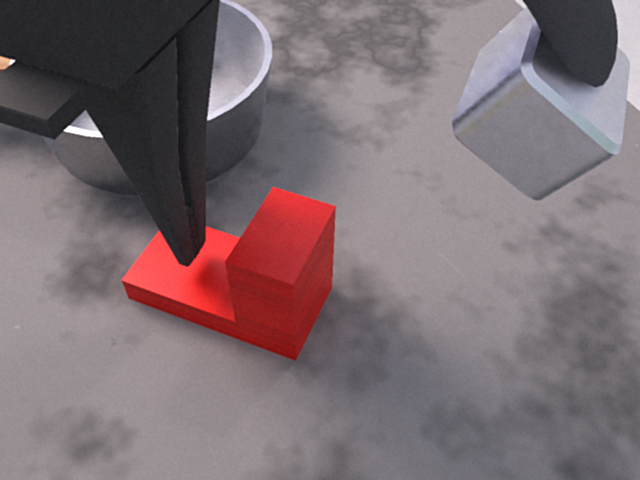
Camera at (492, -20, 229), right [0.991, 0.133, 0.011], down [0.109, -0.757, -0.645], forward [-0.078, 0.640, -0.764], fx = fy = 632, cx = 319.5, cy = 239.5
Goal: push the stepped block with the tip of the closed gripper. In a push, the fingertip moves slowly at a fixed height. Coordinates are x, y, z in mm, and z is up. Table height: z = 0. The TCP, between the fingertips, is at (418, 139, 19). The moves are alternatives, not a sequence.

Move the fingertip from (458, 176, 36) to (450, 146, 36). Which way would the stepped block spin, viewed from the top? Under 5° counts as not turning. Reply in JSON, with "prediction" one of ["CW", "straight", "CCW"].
{"prediction": "straight"}

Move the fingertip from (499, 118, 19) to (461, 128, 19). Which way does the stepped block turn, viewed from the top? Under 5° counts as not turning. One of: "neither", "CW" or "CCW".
neither

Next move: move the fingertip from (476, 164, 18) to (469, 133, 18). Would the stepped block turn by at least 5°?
Yes.

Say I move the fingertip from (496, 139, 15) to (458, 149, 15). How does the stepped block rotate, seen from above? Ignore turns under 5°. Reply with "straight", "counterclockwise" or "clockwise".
counterclockwise
